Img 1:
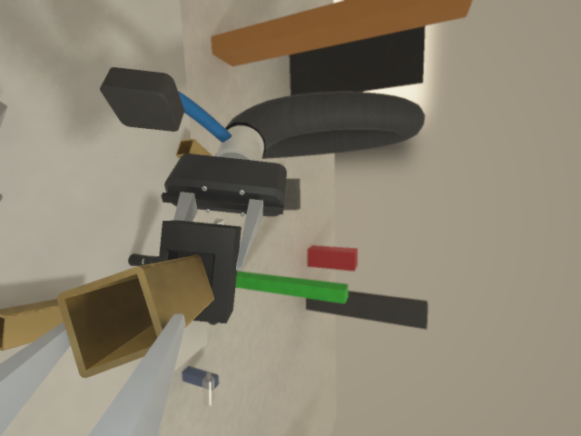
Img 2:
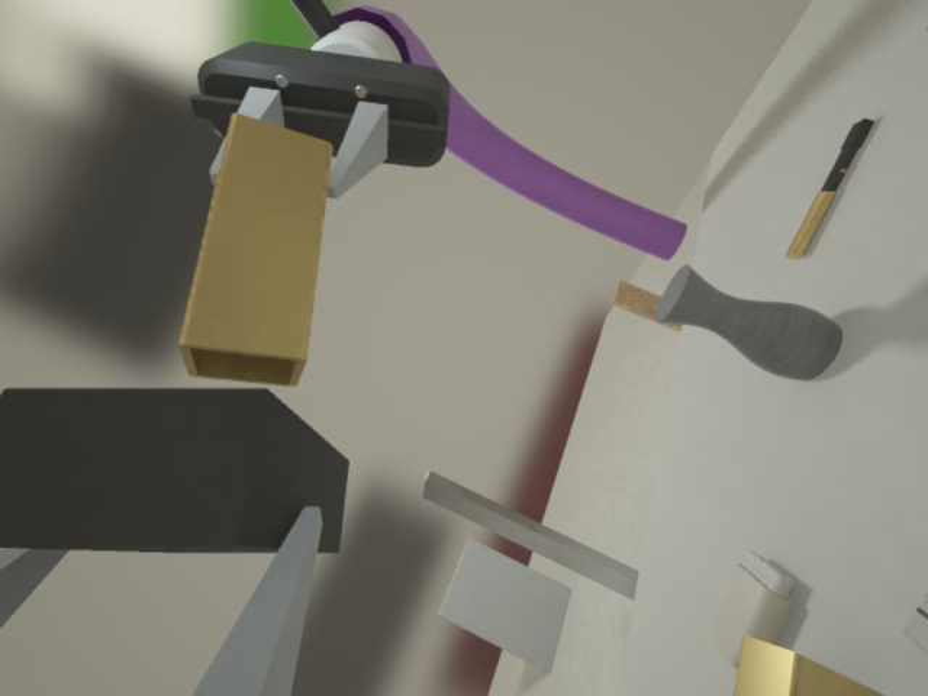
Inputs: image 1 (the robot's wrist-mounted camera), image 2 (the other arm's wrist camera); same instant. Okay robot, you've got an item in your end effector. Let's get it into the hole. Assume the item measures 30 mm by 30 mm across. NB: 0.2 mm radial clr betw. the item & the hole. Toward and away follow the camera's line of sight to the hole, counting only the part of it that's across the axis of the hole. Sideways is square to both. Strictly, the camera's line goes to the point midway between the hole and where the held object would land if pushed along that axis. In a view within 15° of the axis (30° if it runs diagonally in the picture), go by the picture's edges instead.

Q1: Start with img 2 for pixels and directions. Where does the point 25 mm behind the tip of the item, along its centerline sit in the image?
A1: (259, 289)
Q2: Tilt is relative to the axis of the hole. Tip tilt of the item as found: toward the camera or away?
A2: As found, the tip is tilted 4.3° away from the camera.
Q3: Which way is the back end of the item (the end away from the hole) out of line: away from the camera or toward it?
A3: Toward it
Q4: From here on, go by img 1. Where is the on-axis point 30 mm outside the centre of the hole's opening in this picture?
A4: (170, 287)
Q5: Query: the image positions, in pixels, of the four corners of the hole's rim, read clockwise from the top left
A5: (167, 251), (212, 255), (208, 300), (163, 296)
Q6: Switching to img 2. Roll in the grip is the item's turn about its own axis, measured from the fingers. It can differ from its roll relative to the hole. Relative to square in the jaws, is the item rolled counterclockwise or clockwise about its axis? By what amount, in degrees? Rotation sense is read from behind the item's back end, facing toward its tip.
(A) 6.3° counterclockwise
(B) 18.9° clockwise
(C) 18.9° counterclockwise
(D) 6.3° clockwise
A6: C
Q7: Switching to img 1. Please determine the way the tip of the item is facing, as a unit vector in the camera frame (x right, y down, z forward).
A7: [-0.05, 0.08, 1.00]
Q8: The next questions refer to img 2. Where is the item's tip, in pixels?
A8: (245, 368)
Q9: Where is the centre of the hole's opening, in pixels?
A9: (242, 435)
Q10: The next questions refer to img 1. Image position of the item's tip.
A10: (183, 285)
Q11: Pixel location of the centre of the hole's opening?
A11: (188, 276)
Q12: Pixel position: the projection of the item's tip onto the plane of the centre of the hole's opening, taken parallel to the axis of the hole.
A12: (193, 278)
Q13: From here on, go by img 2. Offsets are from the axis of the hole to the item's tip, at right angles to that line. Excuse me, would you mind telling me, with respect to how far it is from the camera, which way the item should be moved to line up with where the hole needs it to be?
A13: Nearer the camera
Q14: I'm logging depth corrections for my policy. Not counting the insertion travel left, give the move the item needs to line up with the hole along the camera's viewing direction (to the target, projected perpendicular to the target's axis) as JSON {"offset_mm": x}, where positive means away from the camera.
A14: {"offset_mm": -2.7}
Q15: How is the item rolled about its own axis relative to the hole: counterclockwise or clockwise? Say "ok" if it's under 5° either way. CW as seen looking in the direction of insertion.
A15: Counterclockwise
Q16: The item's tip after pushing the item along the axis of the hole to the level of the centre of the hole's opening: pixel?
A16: (229, 436)
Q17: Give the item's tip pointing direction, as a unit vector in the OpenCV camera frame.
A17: [0.01, 0.94, -0.35]
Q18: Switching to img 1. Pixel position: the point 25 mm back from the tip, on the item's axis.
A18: (167, 293)
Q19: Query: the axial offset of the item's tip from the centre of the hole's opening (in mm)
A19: 19.4
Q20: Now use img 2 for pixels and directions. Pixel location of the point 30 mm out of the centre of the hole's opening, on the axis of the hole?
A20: (265, 333)
